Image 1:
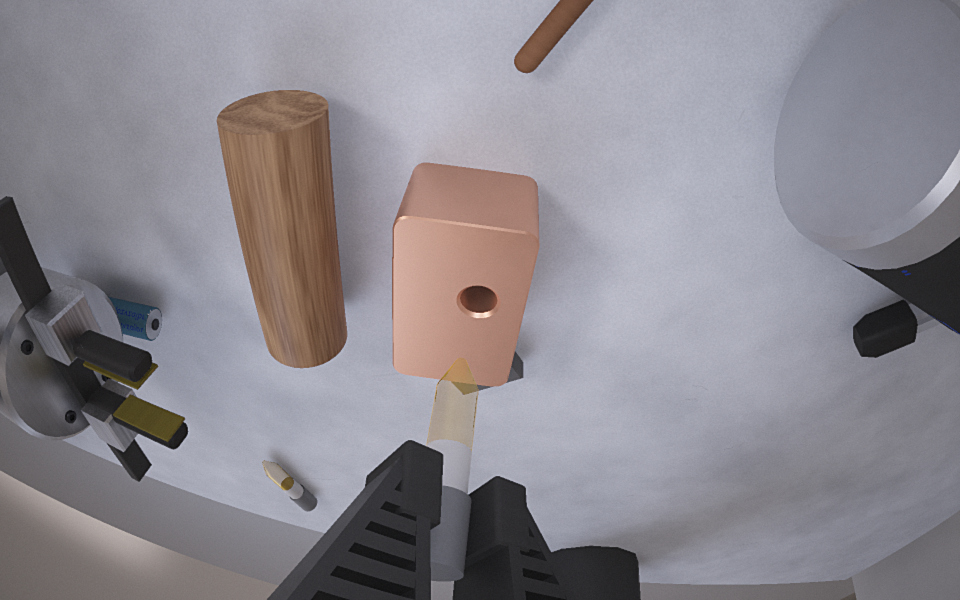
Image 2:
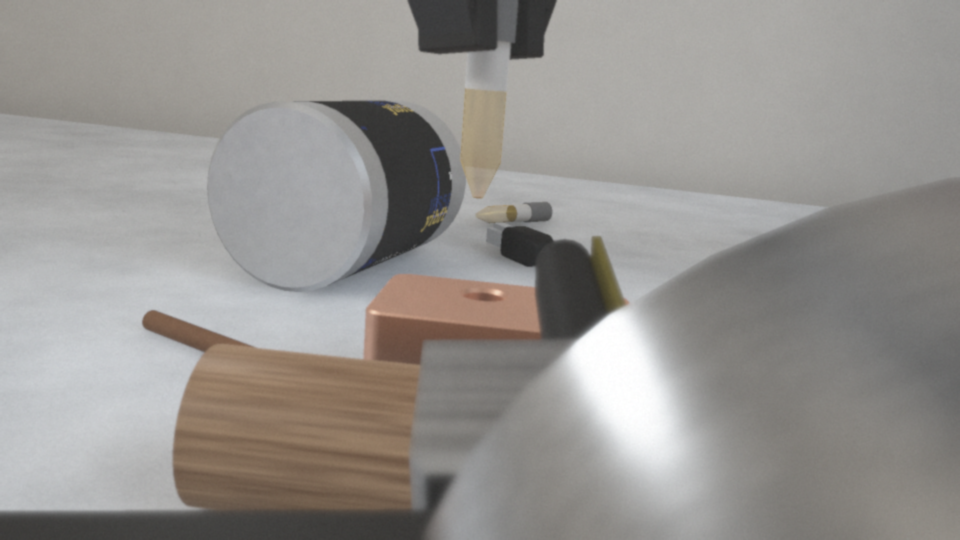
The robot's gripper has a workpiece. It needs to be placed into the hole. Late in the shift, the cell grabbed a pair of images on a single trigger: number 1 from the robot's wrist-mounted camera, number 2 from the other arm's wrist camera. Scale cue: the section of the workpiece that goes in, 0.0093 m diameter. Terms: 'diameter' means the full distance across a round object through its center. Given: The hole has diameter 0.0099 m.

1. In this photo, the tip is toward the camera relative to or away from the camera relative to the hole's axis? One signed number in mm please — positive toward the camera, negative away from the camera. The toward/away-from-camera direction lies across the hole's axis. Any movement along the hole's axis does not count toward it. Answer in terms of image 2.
2

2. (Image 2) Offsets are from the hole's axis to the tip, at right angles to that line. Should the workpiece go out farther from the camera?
Yes

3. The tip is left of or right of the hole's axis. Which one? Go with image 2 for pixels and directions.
Left
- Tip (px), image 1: (461, 360)
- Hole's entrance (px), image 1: (478, 302)
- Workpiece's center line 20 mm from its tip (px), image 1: (451, 434)
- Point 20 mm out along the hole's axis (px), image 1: (471, 359)
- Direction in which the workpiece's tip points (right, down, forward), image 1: [0.09, -0.66, 0.75]
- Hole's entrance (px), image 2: (483, 294)
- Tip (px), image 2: (477, 197)
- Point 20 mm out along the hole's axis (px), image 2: (490, 212)
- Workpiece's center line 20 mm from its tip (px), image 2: (484, 109)
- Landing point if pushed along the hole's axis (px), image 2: (469, 295)
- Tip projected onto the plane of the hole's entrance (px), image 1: (470, 292)

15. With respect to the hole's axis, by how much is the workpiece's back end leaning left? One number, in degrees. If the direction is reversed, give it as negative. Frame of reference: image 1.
0.4
